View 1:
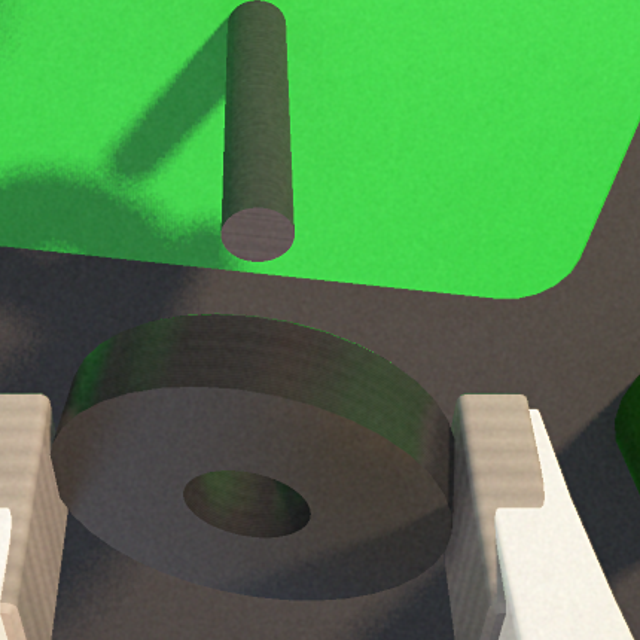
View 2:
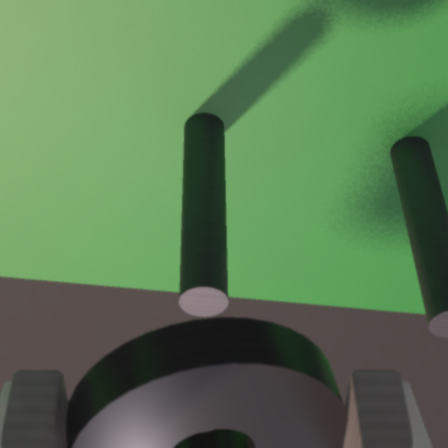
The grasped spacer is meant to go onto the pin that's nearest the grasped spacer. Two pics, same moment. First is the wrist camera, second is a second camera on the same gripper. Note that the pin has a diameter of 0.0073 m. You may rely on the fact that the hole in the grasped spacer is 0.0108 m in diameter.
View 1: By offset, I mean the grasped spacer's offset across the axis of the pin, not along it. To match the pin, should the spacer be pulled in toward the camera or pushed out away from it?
Pulled in

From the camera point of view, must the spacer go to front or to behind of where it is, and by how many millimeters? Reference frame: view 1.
To front, 5 mm

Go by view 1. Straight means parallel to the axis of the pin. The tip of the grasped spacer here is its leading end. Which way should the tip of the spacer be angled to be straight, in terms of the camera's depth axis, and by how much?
Away from the camera, 6°

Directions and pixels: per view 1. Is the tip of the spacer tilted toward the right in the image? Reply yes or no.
yes
